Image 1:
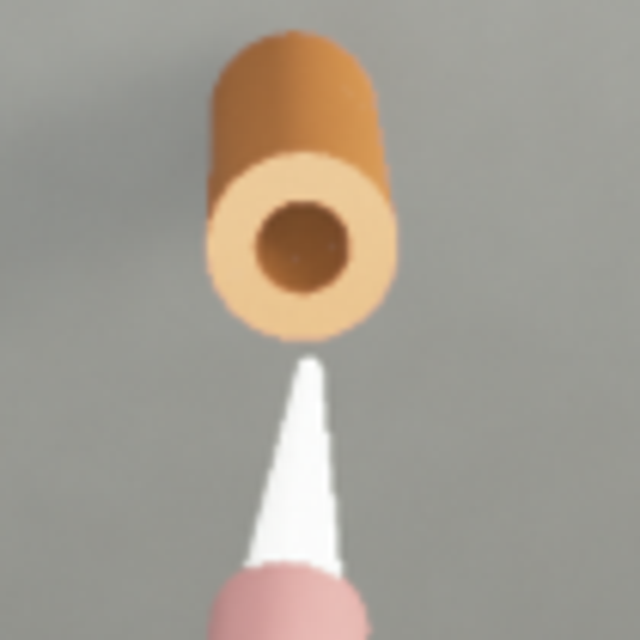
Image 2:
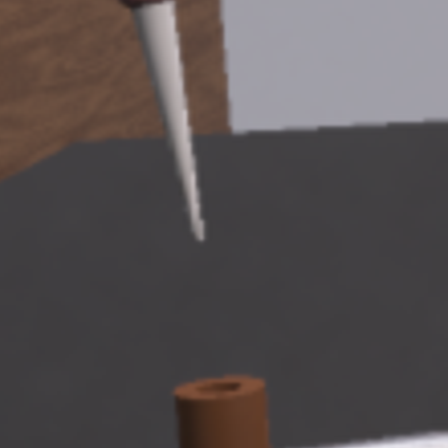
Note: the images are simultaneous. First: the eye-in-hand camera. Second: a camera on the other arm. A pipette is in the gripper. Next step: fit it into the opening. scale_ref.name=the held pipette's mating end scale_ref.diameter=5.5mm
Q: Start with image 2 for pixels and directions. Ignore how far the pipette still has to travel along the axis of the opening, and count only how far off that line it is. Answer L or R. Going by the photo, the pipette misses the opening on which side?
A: L
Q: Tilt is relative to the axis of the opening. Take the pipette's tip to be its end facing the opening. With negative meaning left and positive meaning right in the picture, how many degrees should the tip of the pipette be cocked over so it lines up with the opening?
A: -7°
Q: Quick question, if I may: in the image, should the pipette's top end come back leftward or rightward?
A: It should come back 7° rightward.
